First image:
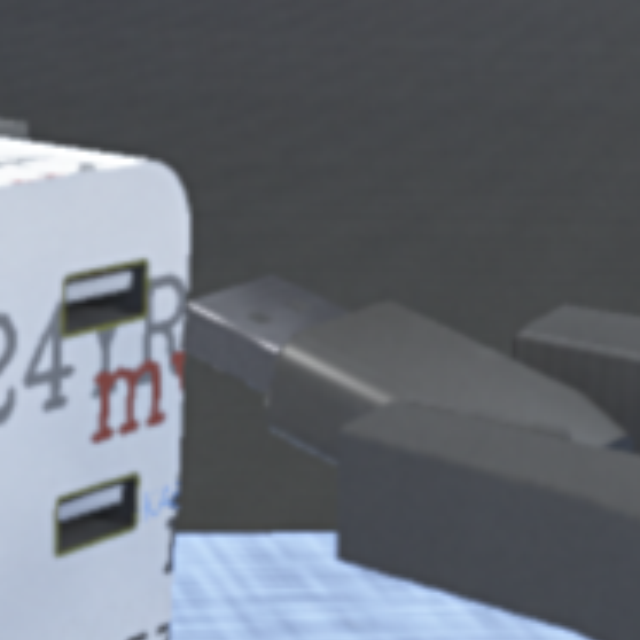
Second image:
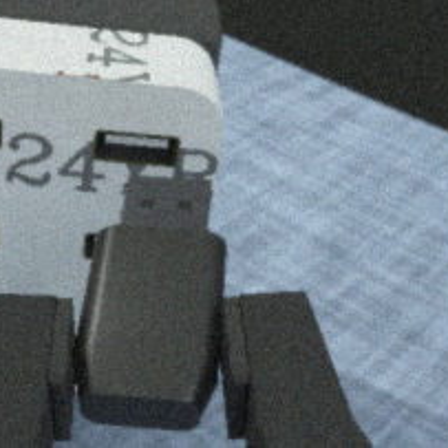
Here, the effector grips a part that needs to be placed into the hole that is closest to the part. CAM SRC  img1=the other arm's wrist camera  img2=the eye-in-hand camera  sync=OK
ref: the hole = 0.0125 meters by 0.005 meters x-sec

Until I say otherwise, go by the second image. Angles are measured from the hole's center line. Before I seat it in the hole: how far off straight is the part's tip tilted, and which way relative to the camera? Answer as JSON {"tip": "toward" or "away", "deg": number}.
{"tip": "toward", "deg": 12}

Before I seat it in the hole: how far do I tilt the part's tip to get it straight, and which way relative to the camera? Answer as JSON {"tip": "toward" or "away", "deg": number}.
{"tip": "away", "deg": 12}

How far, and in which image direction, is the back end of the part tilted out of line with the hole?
7° to the left

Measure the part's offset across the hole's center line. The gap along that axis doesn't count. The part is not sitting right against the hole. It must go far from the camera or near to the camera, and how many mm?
Near to the camera, by 1 mm.

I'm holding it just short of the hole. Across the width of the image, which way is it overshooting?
To the right.

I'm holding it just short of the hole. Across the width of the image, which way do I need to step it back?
To the left.

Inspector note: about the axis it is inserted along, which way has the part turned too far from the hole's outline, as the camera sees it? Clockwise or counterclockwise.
counterclockwise

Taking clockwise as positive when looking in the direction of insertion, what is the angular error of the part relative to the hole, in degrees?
-7°
